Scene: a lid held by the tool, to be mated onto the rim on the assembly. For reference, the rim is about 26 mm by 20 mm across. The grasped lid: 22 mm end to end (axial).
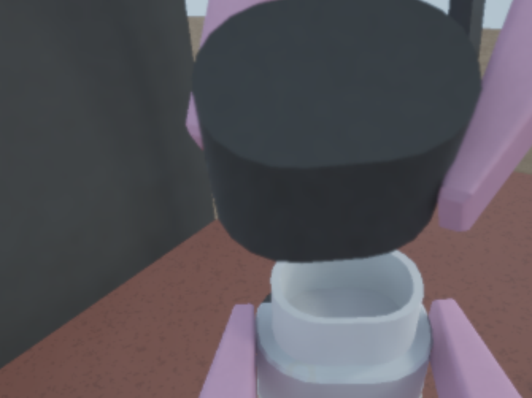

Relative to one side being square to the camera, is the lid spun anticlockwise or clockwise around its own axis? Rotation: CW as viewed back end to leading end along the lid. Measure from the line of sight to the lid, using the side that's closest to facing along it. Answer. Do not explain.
anticlockwise
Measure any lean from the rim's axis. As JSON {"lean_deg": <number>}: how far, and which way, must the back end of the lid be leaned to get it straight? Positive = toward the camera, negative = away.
{"lean_deg": -20}
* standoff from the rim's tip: 24 mm
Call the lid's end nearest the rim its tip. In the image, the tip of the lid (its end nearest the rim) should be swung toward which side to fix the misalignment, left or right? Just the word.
right
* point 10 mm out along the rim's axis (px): (349, 236)
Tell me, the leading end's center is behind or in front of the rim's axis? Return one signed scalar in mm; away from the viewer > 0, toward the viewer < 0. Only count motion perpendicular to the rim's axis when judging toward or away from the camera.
-5
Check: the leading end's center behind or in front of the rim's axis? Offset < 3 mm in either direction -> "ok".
in front
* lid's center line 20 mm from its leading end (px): (331, 82)
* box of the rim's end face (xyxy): [271, 242, 423, 323]
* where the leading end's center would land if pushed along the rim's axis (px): (317, 299)
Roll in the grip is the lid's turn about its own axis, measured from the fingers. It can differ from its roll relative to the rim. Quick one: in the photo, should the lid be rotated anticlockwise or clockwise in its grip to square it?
It should be rotated clockwise in its grip.
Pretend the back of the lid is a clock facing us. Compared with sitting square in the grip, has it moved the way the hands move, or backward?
It has moved backward, 30°.
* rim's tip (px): (345, 280)
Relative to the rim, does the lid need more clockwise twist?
Yes.
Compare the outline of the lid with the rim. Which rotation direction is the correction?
Clockwise
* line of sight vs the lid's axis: 35°
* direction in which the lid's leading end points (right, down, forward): [0.10, 0.46, 0.88]
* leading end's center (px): (322, 183)
